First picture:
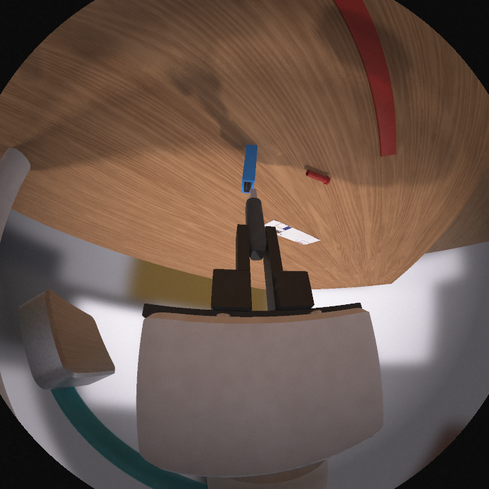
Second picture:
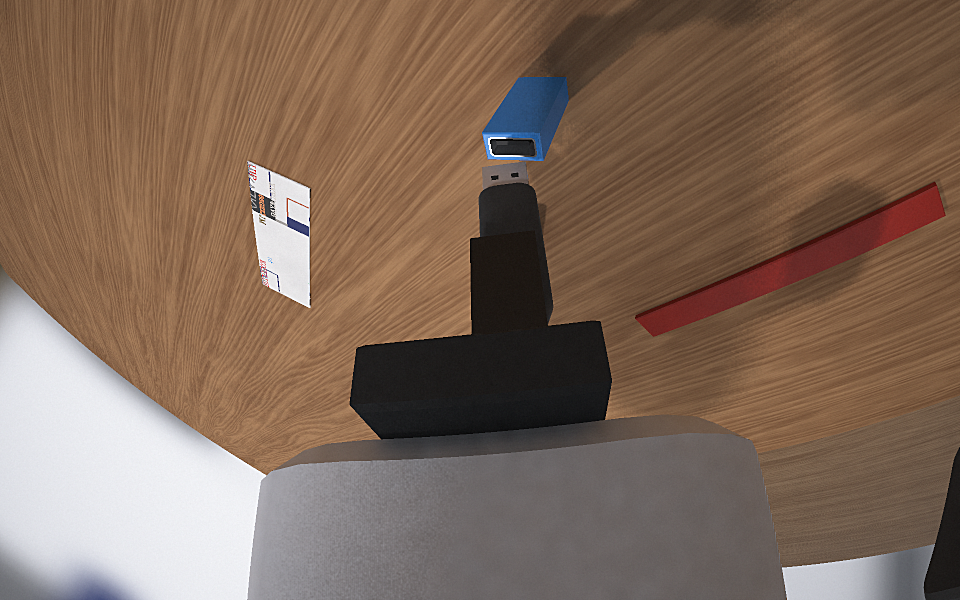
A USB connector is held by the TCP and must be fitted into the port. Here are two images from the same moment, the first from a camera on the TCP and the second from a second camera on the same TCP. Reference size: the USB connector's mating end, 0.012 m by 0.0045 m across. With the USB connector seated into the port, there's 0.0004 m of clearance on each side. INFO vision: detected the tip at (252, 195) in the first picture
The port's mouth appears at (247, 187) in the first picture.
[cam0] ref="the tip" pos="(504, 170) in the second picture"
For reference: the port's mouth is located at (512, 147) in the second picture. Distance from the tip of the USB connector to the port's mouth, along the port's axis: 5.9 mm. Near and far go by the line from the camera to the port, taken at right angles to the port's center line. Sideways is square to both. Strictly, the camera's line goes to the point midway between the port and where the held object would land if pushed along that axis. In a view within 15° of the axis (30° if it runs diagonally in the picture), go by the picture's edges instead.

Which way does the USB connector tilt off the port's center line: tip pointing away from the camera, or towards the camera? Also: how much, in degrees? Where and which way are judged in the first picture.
Away, 19°
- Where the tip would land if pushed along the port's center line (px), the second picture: (510, 158)
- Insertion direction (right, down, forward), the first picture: [0.09, -0.94, 0.32]
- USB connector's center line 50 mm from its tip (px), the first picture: (256, 250)
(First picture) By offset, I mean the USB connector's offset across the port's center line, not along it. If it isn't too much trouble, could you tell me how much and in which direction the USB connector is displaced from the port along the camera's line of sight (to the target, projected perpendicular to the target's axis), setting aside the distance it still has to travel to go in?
1.3 mm away from the camera
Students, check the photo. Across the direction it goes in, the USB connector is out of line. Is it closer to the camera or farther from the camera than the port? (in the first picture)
Farther
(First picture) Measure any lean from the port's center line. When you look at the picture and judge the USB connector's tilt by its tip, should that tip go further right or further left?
The tip should go further right.
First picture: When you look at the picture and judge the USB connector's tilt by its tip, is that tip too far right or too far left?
The tip is too far left.
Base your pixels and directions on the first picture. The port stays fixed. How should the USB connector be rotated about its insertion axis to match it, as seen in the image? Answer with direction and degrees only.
counterclockwise 3 degrees
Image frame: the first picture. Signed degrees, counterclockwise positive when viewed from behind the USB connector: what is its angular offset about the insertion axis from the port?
-3
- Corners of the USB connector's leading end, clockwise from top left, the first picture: (250, 188), (256, 188), (253, 201), (247, 201)
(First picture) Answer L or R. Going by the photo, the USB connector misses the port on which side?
R
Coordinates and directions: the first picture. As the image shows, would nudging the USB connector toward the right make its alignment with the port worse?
Yes
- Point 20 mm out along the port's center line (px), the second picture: (490, 188)
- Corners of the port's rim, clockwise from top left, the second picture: (489, 138), (533, 139), (535, 155), (492, 154)
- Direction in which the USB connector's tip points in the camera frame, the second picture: [-0.03, -0.79, 0.61]
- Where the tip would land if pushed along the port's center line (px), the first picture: (252, 188)
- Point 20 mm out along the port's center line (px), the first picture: (245, 210)
